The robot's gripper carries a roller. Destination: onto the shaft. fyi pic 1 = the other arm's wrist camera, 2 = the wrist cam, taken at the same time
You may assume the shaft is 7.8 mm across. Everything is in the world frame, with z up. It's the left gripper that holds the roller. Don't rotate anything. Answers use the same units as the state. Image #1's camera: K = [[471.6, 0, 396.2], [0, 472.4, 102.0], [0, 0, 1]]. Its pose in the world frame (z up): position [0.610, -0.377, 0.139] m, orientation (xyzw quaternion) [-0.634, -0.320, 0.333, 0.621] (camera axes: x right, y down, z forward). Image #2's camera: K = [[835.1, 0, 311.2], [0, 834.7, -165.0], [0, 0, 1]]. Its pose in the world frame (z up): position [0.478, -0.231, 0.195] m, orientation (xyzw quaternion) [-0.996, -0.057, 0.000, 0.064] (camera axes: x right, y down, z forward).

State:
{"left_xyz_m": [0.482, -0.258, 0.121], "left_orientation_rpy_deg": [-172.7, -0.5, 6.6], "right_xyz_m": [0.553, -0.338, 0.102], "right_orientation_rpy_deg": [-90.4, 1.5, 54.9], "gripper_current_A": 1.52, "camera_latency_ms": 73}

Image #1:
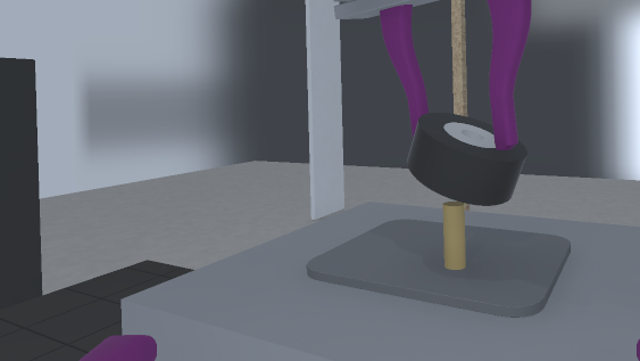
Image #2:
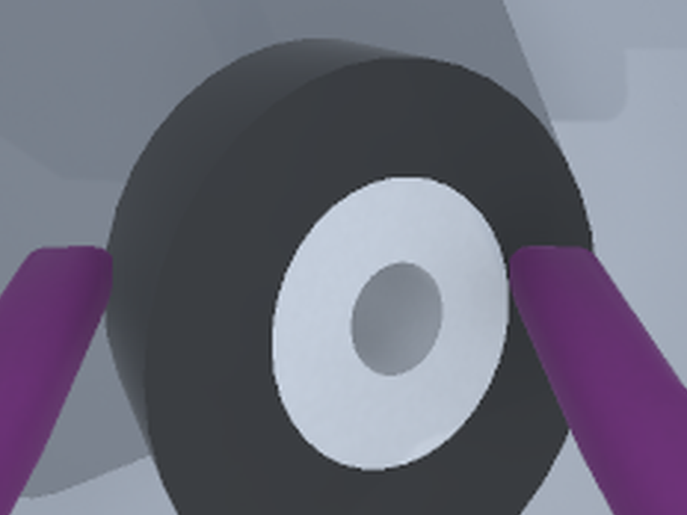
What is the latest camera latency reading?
73 ms

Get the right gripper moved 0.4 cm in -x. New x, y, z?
[0.549, -0.338, 0.102]
